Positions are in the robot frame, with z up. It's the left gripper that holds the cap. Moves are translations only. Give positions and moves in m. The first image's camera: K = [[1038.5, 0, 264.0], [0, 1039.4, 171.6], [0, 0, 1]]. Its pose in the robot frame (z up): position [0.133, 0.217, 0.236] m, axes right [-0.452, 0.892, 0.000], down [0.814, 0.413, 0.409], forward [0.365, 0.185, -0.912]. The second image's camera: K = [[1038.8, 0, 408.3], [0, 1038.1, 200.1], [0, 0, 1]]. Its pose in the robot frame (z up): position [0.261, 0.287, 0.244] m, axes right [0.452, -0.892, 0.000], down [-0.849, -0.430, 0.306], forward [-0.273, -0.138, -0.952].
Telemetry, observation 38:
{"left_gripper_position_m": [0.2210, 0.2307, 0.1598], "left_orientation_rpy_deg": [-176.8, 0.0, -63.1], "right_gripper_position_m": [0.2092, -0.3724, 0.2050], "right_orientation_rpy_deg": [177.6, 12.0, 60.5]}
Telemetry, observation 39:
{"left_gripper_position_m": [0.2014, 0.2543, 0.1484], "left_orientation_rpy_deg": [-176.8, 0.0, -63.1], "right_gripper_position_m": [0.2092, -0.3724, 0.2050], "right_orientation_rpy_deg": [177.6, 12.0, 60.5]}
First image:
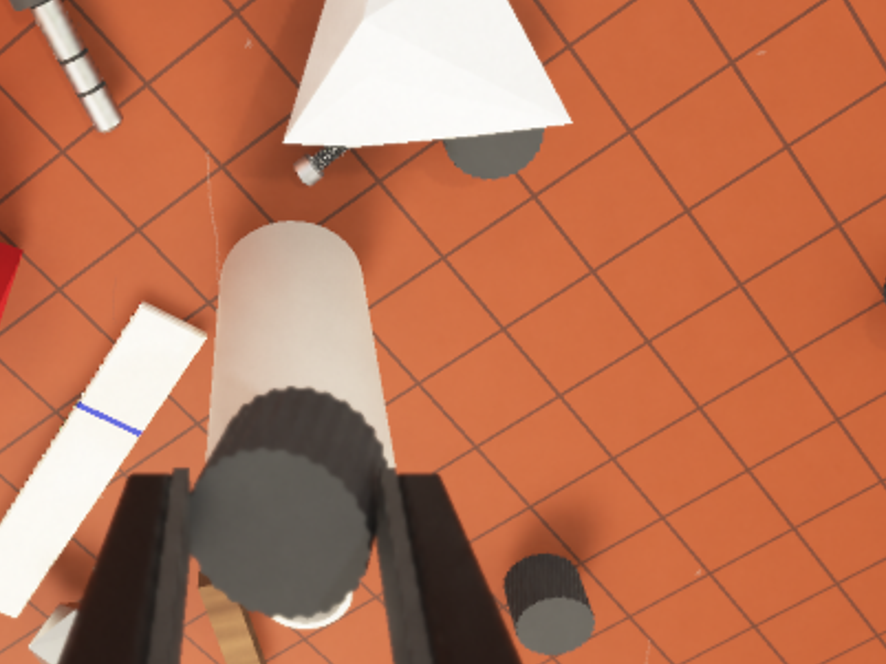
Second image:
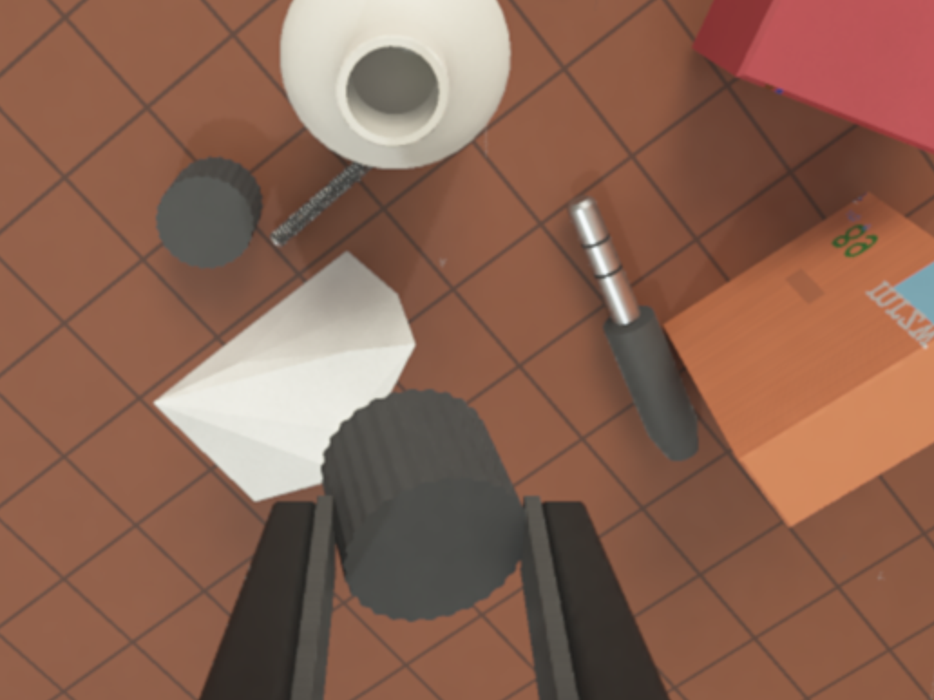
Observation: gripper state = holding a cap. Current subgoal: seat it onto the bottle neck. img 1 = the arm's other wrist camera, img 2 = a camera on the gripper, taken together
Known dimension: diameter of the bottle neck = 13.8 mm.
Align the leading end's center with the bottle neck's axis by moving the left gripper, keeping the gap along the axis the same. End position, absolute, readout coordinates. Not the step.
[0.2357, 0.2735, 0.1484]
